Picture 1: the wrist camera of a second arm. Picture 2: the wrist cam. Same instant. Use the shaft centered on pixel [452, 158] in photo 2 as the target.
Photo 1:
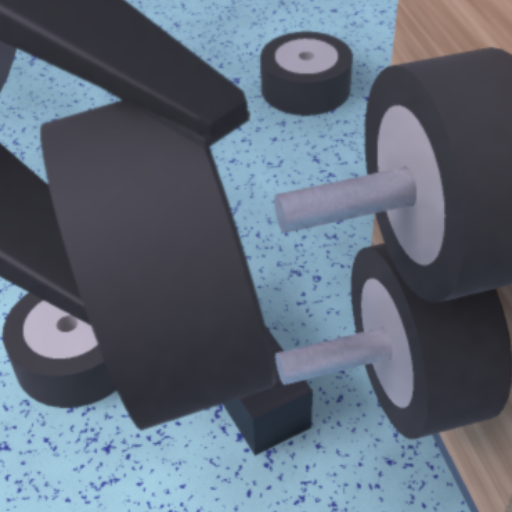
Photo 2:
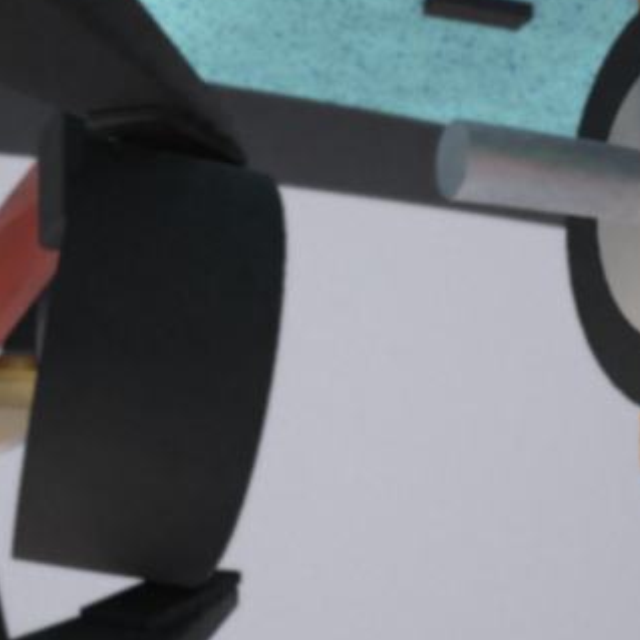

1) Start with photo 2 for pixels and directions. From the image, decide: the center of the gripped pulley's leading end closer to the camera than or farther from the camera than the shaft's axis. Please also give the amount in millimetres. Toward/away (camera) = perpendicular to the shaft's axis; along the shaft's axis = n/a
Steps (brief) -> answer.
Photo 2: leading end at [227, 379], shaft at [452, 158]
Photo 1: leading end at [227, 236], shaft at [280, 213]
Let g be the gap along the axis, d the offset away from photo 2's camera, and s the offset downward in photo 2
s ≈ 25.4 mm
In photo 2 it looks 22.6 mm out along the axis: 0.92 g + 0.39 d - 0.06 s = 22.6
In photo 1 it looks 1.7 mm across the axis (down is positive): 0.77 d - 0.63 s = 1.7
Solving: g = 16.5 mm, d = 23.0 mm
Final answer: Farther, 23.0 mm
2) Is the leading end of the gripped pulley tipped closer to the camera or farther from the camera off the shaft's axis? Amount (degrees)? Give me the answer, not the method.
Closer, 1°
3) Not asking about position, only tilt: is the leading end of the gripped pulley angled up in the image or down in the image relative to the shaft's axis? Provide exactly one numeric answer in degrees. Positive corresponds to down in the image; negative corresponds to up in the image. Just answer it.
7
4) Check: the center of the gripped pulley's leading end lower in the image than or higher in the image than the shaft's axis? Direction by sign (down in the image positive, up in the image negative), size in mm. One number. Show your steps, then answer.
Leading end at [227, 379], shaft at [452, 158]
Gap along the axis ≈ 16.5 mm
Pushed straight on, it lands at [360, 385]
Its miss has a component of 232.1 px down in the image
Scale that way ≈ 9.13 px/mm
Offset = 232.1 / 9.13 = 25.4 mm
Final answer: 25.4
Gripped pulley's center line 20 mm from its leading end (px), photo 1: [105, 274]
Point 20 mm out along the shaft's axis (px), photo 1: [182, 234]
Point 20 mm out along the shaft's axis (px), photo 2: [252, 135]
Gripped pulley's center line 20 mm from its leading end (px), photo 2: [60, 349]
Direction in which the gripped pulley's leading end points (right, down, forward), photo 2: [0.96, 0.18, 0.20]
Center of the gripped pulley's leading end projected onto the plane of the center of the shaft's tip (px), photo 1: [327, 214]
